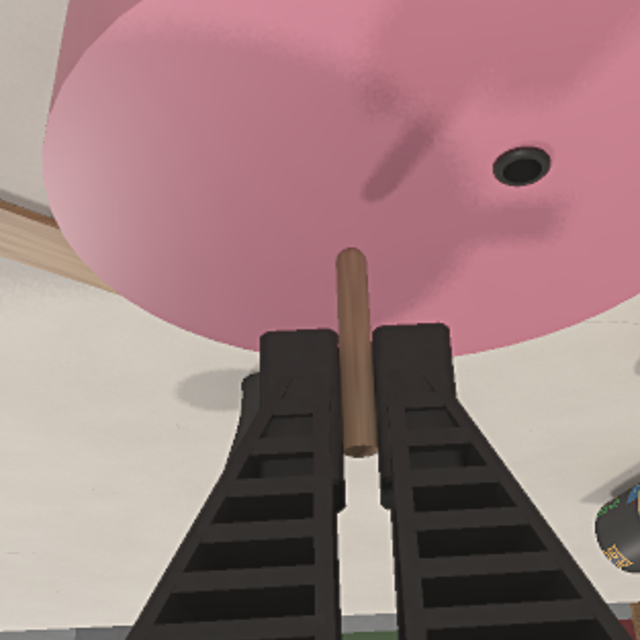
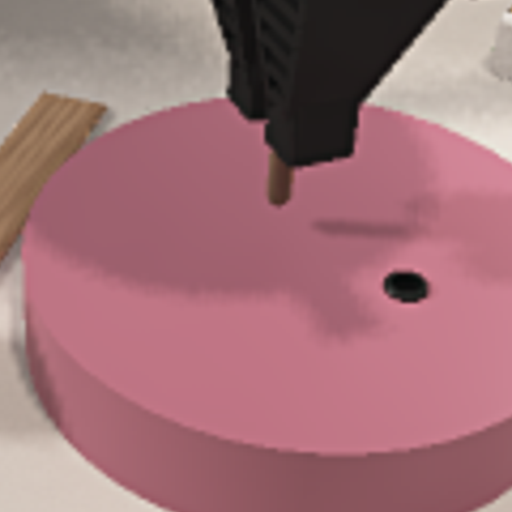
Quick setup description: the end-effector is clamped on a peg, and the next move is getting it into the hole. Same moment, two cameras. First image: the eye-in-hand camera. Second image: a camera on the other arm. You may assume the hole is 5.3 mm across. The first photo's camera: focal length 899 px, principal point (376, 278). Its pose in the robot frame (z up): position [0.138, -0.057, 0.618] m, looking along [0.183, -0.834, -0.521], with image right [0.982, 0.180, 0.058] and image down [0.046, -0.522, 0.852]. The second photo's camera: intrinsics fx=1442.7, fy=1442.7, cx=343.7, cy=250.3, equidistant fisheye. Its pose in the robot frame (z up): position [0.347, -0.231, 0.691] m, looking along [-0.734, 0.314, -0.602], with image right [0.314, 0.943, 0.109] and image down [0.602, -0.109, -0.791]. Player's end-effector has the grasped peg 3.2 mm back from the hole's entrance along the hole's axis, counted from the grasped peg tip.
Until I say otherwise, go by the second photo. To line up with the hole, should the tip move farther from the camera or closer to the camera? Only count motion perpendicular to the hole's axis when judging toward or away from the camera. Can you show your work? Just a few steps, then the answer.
The second photo: tip at (278, 203), hole at (407, 283)
The first photo: tip at (350, 250), hole at (522, 170)
Let g be the gap along the axis, d the offset away from the second photo's camera, and s the offset to the right in the second photo
s ≈ -23.3 mm
In the second photo it looks 9.6 mm out along the axis: 0.79 g + 0.61 d + 0.04 s = 9.6
In the first photo it looks 6.4 mm out along the axis: 0.8 g - 0.44 d - 0.41 s = 6.4
Solving: g = 3.2 mm, d = 13.1 mm
So: Closer
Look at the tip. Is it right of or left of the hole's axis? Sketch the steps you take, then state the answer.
Tip at (278, 203), hole at (407, 283)
Gap along the axis ≈ 3.2 mm
Pushed straight in, it lands at (276, 218)
Its miss has a component of 138.0 px left
Scale that way ≈ 5.92 px/mm
Offset = 138.0 / 5.92 = 23.3 mm
So: Left
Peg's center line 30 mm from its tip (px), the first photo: (360, 448)
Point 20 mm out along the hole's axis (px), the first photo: (545, 299)
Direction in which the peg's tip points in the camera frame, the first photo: [-0.06, -0.85, 0.52]
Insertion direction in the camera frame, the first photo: [-0.06, -0.85, 0.52]
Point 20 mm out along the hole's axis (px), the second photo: (424, 184)
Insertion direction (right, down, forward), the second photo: [-0.11, 0.79, 0.60]
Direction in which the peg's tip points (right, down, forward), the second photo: [-0.11, 0.79, 0.60]
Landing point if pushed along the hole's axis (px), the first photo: (349, 231)
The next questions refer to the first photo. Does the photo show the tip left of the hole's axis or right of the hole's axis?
Left
